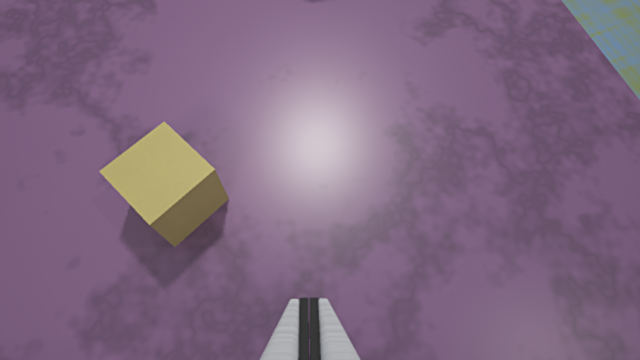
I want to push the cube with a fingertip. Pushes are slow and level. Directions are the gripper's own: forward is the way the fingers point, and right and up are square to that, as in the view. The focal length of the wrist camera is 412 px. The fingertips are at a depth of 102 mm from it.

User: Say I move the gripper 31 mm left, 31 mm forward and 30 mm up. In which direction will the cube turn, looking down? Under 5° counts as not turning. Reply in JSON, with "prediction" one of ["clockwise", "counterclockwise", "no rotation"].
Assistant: {"prediction": "counterclockwise"}

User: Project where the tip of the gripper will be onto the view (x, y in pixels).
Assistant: (200, 168)

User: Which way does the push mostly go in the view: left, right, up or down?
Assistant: up
